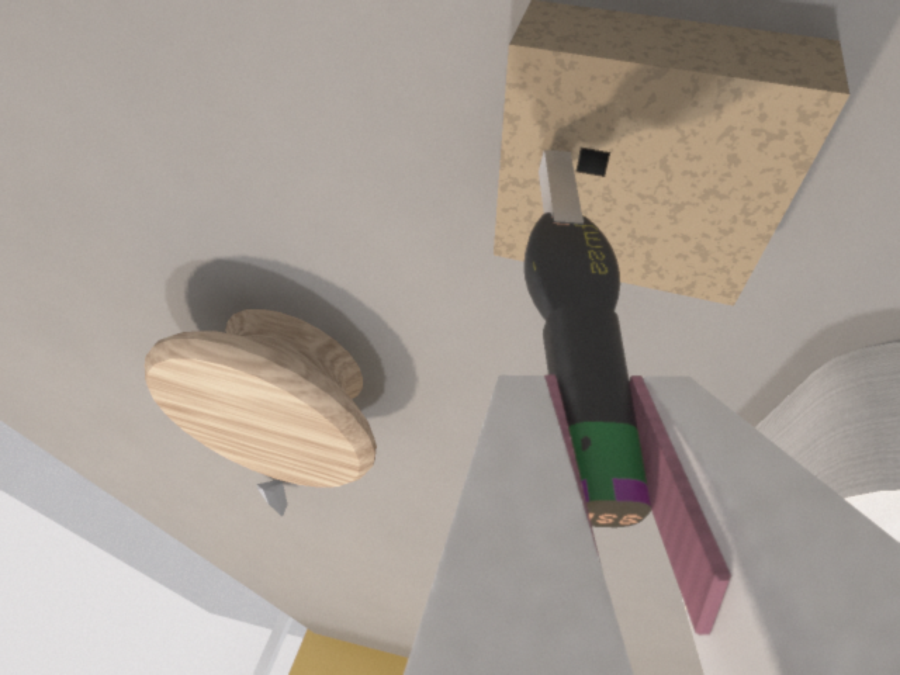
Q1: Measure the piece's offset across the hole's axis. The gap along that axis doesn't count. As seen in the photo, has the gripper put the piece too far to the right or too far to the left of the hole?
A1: It has put it too far to the left.
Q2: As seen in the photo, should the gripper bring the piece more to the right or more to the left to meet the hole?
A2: It should bring it more to the right.
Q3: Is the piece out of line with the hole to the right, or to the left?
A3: left
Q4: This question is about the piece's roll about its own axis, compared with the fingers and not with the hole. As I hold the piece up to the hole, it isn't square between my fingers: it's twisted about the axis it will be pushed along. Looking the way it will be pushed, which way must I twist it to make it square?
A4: Counterclockwise
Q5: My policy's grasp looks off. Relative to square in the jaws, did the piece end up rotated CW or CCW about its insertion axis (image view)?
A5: CW
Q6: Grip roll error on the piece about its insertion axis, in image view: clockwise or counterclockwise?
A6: clockwise
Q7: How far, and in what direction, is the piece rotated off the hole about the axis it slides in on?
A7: 6 degrees clockwise
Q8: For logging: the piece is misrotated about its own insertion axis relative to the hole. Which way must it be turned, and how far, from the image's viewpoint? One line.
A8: counterclockwise 6 degrees
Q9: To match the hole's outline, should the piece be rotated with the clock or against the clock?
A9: against
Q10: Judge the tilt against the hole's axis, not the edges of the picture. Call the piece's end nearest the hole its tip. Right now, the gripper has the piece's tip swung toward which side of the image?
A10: Left
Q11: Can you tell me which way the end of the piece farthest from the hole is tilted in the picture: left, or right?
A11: Right
